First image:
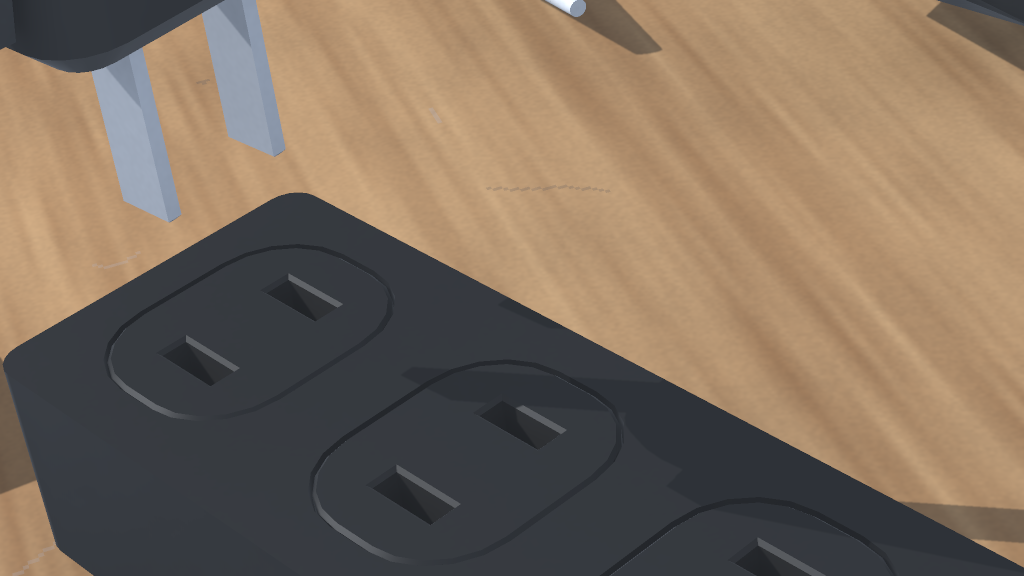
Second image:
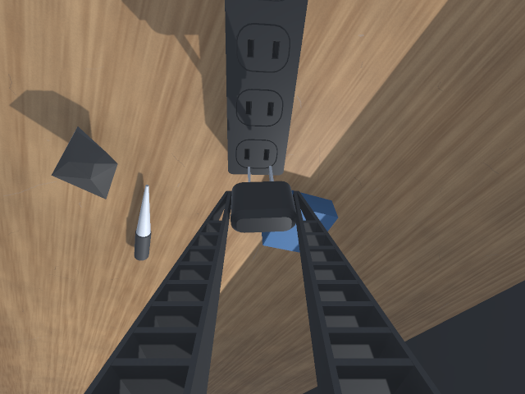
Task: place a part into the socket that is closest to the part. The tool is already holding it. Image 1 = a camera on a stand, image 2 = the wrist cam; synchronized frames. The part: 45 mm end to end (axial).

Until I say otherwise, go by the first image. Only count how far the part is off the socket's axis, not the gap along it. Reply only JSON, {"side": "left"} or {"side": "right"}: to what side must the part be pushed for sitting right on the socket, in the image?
{"side": "right"}
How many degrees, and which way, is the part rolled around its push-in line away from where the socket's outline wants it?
4° counterclockwise.
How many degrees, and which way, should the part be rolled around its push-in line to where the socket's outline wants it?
4° clockwise.
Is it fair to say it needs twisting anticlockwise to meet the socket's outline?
No
